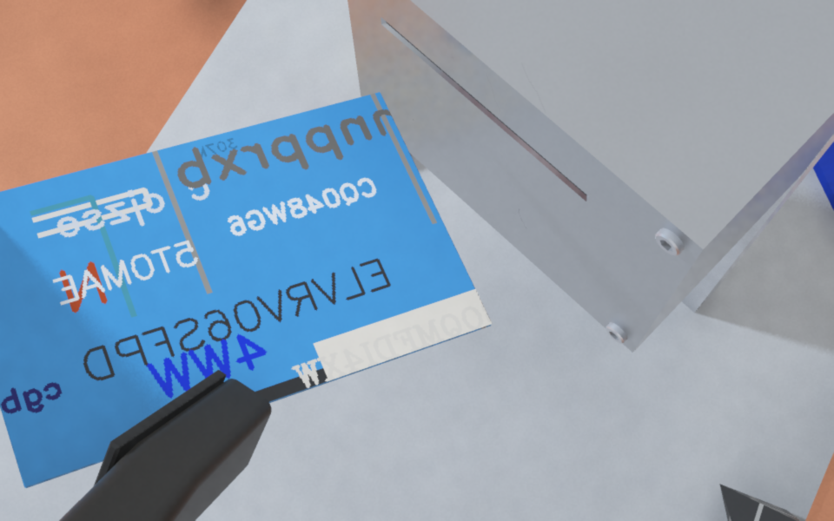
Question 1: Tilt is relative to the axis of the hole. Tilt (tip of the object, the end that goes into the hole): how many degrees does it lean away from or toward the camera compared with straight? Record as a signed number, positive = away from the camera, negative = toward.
7.5°
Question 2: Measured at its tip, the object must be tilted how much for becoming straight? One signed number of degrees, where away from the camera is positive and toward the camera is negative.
-7.5°
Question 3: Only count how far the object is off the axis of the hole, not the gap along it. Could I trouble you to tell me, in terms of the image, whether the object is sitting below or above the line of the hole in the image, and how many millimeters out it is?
Below, 7.3 mm
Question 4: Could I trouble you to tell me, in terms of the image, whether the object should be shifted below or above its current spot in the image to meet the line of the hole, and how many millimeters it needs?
Above, 7.3 mm
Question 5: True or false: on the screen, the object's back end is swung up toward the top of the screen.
True
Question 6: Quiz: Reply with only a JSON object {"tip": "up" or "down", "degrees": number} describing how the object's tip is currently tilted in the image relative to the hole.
{"tip": "down", "degrees": 25.1}
